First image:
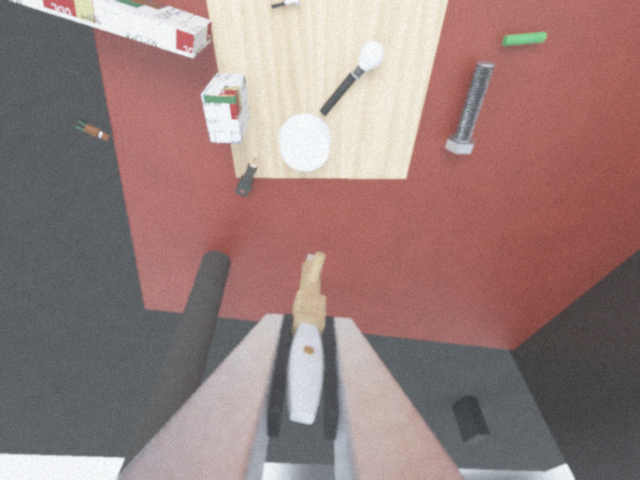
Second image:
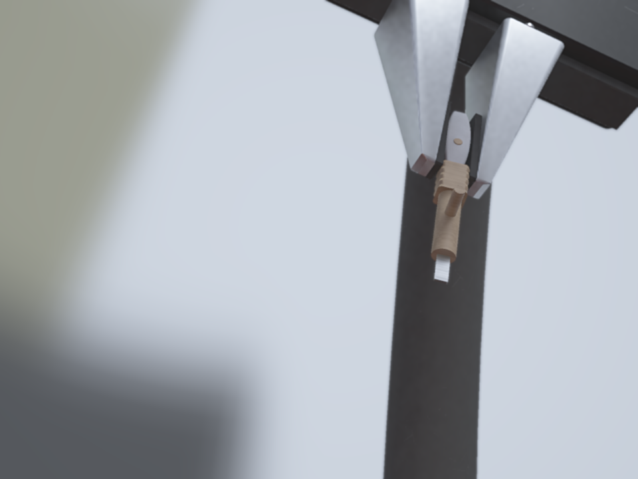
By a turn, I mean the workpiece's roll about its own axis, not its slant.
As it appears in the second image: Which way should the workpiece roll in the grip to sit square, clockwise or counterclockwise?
clockwise
